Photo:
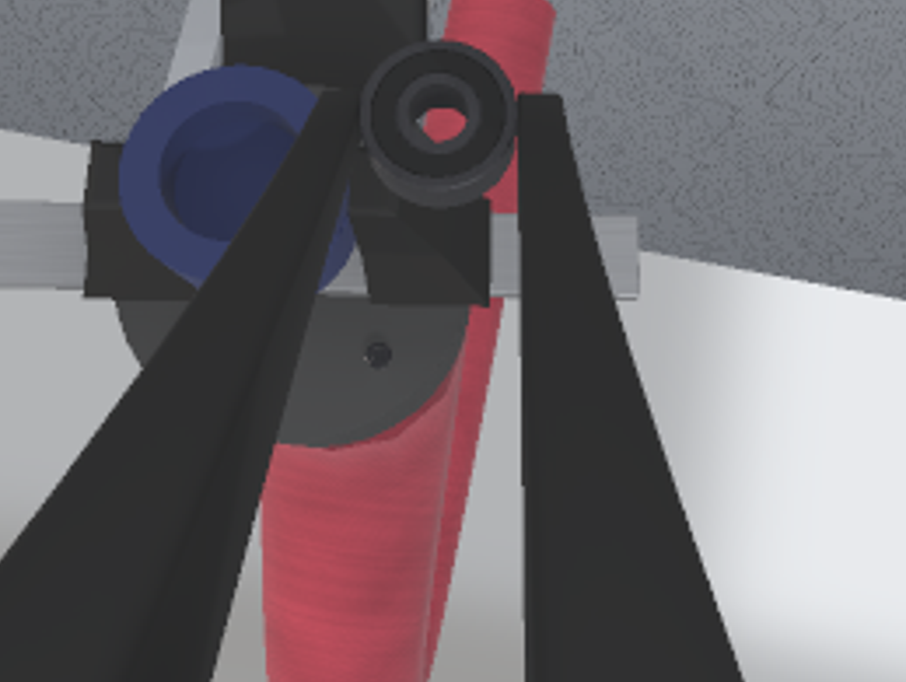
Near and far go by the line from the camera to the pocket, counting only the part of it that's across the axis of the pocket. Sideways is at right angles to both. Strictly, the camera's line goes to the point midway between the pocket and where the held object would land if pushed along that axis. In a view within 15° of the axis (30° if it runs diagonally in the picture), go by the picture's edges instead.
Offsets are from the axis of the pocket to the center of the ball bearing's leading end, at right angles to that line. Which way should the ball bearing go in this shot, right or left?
It should go left.

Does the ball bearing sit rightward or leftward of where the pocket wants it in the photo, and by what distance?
Rightward, 27.5 mm
